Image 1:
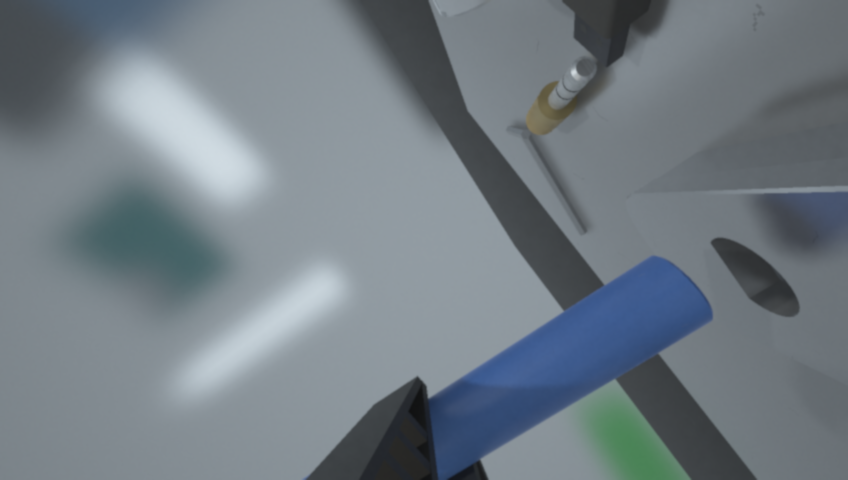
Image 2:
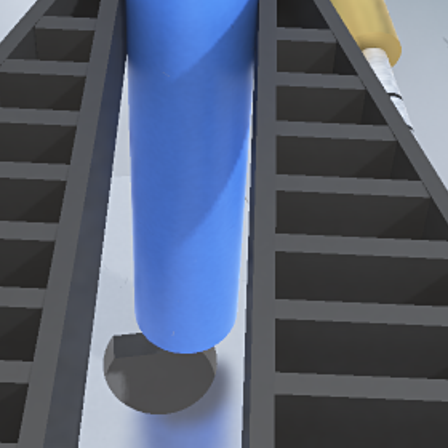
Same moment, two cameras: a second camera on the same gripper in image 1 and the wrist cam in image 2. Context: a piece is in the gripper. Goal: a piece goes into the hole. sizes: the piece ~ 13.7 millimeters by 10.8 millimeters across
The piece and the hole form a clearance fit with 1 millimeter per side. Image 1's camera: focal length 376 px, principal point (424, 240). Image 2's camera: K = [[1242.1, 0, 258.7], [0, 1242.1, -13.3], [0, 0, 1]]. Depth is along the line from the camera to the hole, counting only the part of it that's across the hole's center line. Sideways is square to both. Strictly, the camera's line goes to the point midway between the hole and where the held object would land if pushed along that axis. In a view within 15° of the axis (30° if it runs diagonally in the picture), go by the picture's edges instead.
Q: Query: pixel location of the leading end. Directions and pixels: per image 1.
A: (681, 286)
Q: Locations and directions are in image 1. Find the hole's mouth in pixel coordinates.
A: (750, 276)
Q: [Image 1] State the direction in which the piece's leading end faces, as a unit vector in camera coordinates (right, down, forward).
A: [0.80, -0.58, -0.15]
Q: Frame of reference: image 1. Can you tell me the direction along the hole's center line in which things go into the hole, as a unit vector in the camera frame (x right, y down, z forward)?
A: [0.80, -0.57, -0.15]
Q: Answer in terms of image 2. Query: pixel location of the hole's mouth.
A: (160, 361)
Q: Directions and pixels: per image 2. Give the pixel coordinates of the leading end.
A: (186, 310)
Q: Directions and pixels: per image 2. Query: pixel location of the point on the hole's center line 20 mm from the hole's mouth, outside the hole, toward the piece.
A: (160, 277)
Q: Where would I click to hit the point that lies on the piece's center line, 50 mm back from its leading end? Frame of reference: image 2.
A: (191, 47)
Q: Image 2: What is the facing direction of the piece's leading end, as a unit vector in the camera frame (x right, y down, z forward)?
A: [-0.05, 0.74, 0.67]
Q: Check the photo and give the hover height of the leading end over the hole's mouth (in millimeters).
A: 9.0 mm
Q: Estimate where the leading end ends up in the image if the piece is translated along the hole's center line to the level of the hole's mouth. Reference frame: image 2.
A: (185, 346)
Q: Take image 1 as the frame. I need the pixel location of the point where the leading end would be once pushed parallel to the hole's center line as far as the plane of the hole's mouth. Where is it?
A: (729, 256)
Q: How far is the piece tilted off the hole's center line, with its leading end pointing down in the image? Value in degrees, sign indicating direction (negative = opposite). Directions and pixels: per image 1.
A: 0
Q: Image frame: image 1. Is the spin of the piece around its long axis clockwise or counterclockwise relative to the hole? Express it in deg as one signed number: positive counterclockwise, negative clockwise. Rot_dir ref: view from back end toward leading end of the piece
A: -10
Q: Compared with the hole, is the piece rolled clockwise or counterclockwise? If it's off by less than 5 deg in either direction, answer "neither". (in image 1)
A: Clockwise
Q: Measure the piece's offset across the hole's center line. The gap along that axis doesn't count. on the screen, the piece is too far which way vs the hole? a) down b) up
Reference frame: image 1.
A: b
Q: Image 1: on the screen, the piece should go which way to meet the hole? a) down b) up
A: a
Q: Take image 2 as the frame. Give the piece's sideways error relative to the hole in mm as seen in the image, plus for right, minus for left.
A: +3.4 mm
